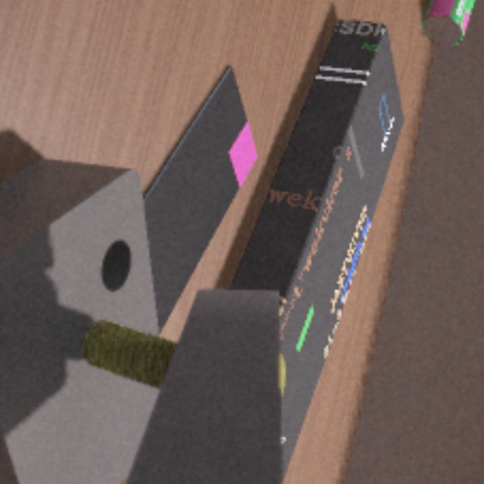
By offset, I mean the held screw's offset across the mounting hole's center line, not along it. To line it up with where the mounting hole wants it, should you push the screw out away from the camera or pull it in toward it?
Push out
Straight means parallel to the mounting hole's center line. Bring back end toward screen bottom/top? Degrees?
Toward screen top, 2°
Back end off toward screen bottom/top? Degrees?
Toward screen bottom, 2°
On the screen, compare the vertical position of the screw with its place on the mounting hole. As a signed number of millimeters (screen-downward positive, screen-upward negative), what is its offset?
+13.1 mm
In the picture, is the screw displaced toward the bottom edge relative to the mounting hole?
Yes
